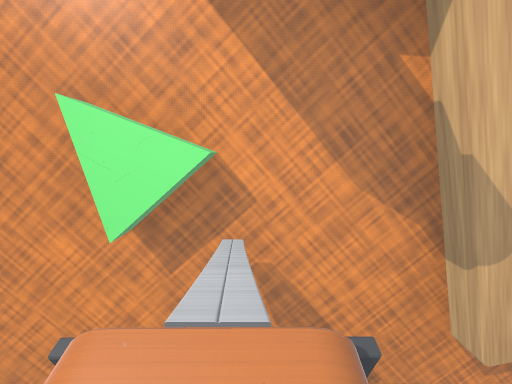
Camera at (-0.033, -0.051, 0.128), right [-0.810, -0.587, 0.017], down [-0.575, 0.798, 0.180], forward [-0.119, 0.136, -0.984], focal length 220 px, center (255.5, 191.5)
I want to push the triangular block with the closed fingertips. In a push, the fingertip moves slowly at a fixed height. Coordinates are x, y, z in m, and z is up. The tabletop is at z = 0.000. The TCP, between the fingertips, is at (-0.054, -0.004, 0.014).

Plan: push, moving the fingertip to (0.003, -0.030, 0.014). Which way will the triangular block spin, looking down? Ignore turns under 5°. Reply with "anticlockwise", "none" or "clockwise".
anticlockwise

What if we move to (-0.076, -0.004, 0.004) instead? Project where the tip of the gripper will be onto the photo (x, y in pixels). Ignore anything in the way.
(265, 257)
